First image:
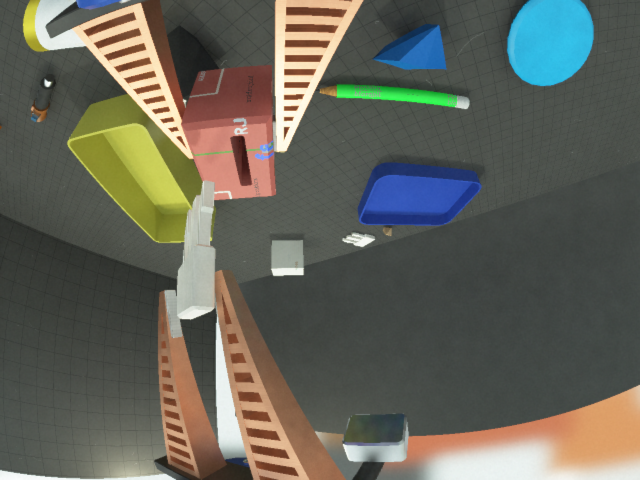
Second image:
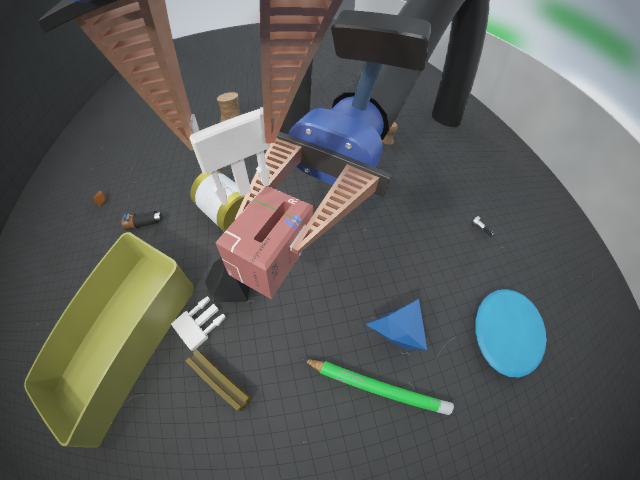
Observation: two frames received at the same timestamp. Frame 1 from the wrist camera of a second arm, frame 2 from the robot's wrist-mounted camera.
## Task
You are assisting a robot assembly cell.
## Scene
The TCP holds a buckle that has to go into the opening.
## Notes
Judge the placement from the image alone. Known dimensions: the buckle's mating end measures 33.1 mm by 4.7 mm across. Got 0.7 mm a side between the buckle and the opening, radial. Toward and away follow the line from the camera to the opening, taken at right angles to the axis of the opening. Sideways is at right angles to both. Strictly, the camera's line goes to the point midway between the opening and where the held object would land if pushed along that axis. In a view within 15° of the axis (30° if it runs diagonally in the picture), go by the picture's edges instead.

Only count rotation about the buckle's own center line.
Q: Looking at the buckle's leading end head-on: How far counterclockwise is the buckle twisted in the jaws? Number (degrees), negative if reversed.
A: -23
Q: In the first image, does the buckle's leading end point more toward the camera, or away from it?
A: away
